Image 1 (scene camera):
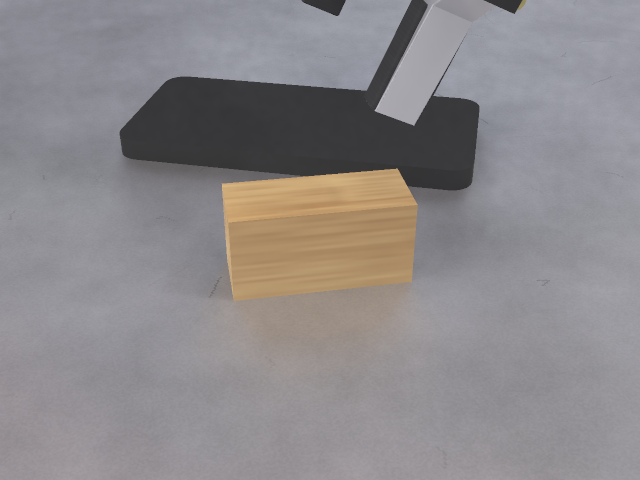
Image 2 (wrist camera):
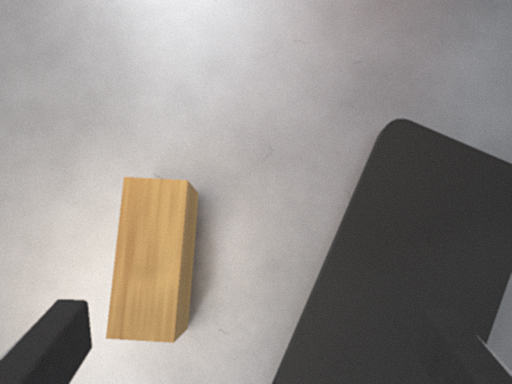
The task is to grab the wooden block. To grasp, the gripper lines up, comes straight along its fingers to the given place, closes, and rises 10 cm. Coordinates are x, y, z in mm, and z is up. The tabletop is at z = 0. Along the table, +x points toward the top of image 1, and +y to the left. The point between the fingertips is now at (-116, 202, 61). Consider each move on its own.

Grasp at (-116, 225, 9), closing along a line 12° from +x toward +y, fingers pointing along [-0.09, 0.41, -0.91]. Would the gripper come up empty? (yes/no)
yes

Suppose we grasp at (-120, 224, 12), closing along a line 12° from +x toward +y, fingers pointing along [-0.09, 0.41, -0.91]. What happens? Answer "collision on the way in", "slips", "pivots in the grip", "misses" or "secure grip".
collision on the way in

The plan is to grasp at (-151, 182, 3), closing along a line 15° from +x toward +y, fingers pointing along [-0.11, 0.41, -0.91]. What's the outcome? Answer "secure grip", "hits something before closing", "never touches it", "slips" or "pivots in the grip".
hits something before closing

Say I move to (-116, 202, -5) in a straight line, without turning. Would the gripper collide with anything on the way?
Yes.

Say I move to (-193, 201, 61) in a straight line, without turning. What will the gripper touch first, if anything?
Nothing

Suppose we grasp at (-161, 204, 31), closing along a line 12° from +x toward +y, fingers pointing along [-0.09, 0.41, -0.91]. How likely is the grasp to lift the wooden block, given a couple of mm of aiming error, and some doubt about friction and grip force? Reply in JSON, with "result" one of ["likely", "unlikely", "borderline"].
{"result": "borderline"}
